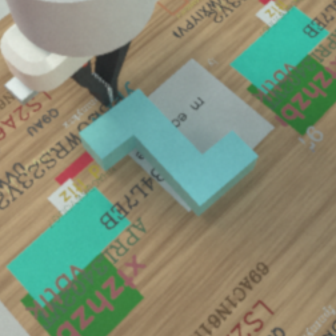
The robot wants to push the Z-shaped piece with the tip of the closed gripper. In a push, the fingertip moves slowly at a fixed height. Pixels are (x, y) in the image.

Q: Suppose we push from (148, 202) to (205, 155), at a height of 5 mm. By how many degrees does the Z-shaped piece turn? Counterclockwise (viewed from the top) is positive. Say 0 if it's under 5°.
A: 38

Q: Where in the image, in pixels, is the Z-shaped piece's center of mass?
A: (167, 151)

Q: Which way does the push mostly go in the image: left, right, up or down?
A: right
